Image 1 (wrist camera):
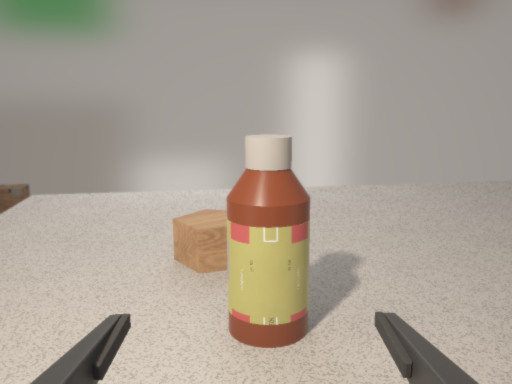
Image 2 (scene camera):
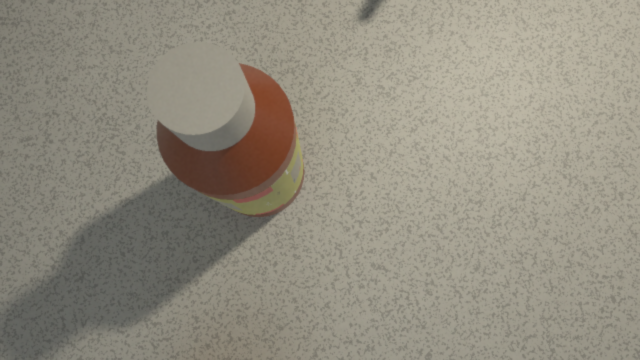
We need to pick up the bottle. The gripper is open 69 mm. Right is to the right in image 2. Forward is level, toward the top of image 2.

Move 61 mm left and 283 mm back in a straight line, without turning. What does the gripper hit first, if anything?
The bottle
